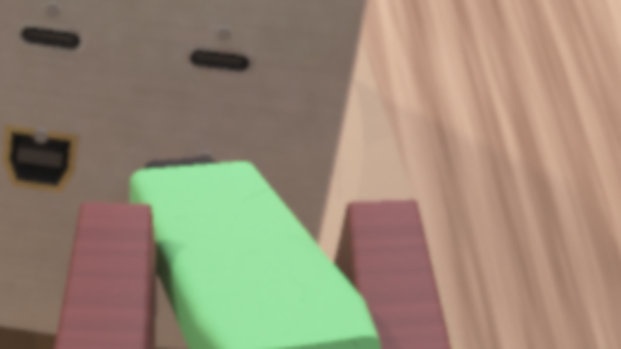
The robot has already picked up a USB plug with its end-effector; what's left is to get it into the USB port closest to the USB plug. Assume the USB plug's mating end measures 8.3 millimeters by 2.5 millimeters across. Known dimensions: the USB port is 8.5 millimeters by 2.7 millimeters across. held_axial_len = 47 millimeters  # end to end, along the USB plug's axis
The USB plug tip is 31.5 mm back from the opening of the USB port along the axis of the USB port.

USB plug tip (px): (179, 168)
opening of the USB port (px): (219, 60)
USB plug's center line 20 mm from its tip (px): (220, 235)
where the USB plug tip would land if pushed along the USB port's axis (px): (184, 61)
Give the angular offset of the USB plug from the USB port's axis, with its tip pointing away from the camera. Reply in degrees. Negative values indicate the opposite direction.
9.1
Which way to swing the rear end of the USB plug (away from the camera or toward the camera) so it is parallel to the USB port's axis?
away
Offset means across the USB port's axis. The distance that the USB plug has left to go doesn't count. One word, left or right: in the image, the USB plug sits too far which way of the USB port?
left
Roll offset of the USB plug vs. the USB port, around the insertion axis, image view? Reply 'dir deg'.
ccw 7.8
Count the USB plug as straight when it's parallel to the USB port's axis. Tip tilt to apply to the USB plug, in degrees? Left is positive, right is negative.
-12.0°
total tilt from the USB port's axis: 15.0°
